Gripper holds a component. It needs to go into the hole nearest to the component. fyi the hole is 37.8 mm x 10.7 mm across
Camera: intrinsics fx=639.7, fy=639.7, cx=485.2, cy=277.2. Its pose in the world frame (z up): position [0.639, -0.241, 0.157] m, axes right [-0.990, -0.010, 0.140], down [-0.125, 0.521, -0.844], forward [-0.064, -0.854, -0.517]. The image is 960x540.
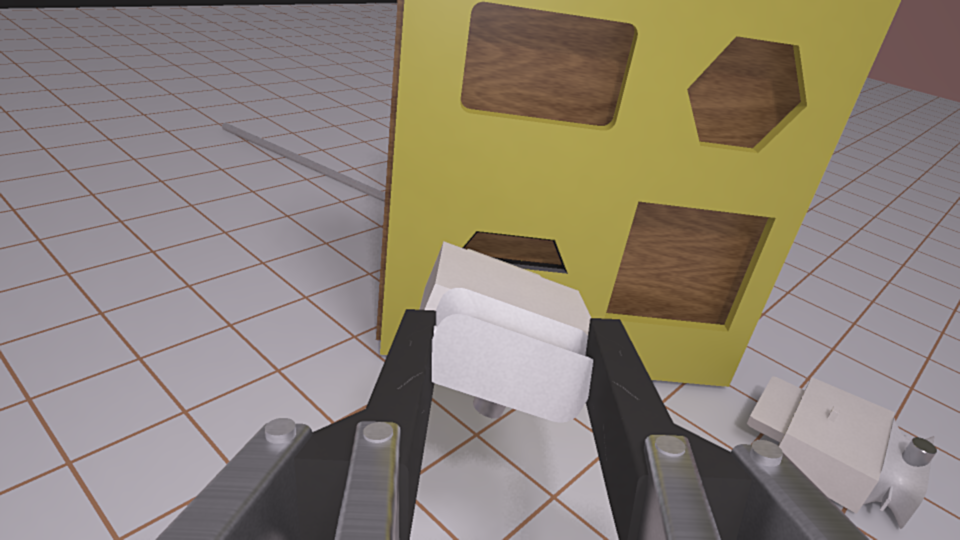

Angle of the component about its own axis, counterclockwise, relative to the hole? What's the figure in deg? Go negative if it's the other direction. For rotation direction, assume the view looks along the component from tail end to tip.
-14

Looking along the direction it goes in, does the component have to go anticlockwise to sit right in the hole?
Yes

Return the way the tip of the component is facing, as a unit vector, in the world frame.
[0.02, -0.99, -0.13]

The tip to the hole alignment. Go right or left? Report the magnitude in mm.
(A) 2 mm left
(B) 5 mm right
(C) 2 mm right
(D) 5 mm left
B

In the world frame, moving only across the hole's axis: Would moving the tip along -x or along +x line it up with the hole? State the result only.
-x

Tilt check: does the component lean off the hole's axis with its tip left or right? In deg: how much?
1 degree left

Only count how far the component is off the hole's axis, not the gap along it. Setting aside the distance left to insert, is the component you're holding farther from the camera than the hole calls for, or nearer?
Nearer

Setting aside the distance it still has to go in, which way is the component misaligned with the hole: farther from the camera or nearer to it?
Nearer

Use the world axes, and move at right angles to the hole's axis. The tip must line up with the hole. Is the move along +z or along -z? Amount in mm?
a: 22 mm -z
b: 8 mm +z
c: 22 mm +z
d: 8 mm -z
d

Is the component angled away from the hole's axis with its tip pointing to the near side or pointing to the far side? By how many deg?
7 degrees to the far side

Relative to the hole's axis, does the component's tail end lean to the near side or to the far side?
near side

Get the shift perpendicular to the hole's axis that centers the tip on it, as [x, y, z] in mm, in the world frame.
[-7.1, -0.3, -8.3]
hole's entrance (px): [512, 251]
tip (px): [499, 271]
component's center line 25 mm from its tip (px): [504, 310]
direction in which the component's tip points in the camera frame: [-0.03, -0.41, 0.91]
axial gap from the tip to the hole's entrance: 28 mm
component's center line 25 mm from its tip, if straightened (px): [504, 320]
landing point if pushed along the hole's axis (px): [495, 227]
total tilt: 7 degrees
